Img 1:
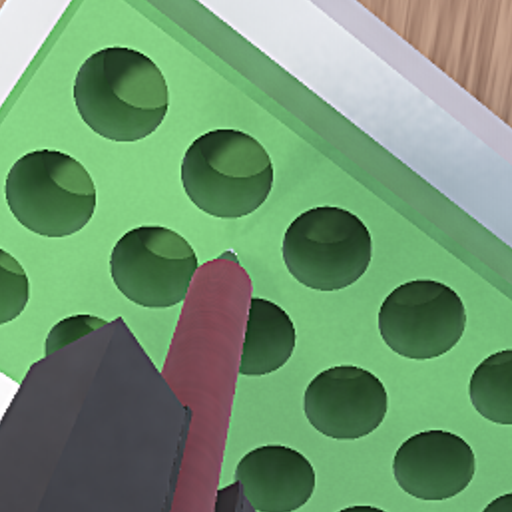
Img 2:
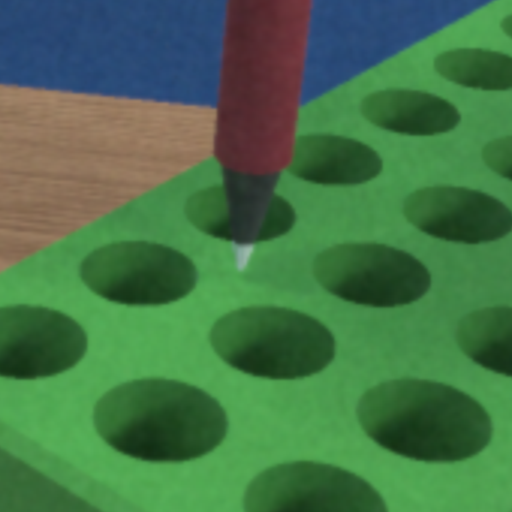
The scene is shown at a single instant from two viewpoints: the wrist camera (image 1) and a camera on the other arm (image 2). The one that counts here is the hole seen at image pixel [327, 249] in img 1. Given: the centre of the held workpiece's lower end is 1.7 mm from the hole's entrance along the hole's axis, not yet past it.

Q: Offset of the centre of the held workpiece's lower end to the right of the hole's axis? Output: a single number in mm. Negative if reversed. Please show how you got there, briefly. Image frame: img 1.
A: Leading end at [230, 250], hole at [327, 249]
Gap along the axis ≈ 1.7 mm
Pushed straight in, it lands at [231, 247]
Its miss has a component of 95.0 px to the left
Scale that way ≈ 5.48 px/mm
Offset = 95.0 / 5.48 = 17.3 mm
Answer: -17.3
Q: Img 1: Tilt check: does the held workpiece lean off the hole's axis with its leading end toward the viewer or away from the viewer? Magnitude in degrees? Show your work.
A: If it were straight, the held workpiece would be seen about 21° from end-on
It's seen about 21° from end-on
Its back end leans 21 - 21 = 0°
Answer: 0°
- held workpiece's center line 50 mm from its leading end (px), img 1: [198, 379]
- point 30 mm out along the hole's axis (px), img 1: [326, 316]
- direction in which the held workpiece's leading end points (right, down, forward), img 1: [0.03, -0.40, 0.92]
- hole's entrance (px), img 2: [239, 212]
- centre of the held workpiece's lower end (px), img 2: [240, 267]
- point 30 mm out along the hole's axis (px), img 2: [259, 23]
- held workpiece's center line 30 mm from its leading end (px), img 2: [261, 68]
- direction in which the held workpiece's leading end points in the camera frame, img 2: [-0.02, 0.84, 0.54]
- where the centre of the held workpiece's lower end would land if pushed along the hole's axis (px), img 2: [239, 277]
